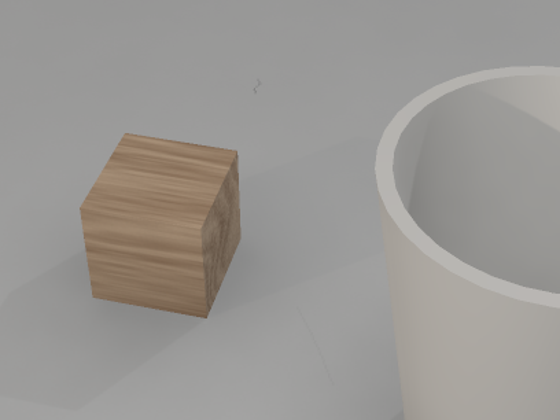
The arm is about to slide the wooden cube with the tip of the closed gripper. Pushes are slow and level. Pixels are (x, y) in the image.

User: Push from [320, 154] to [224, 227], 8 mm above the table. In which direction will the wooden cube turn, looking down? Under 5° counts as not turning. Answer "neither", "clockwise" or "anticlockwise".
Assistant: clockwise
